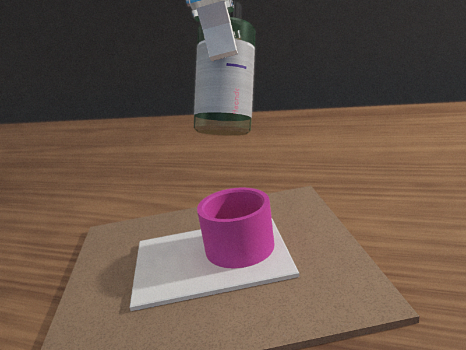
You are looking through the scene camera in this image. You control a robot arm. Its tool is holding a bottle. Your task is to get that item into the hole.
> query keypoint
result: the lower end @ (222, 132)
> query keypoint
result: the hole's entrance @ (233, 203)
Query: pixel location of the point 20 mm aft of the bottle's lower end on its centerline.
(223, 98)
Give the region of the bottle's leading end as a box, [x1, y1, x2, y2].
[196, 129, 247, 135]
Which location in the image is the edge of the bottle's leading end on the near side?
(223, 130)
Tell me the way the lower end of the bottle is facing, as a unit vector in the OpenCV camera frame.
[-0.05, 1.00, 0.00]
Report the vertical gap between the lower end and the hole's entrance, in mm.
46
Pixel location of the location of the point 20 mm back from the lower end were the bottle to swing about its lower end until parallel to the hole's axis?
(216, 99)
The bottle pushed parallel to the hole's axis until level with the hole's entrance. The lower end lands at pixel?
(232, 203)
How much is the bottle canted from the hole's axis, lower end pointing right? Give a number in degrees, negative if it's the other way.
-11
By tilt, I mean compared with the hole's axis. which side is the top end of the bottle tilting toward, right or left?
right
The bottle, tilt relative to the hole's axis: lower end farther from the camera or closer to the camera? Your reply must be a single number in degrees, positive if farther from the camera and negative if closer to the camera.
-22
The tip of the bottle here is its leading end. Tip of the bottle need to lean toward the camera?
No
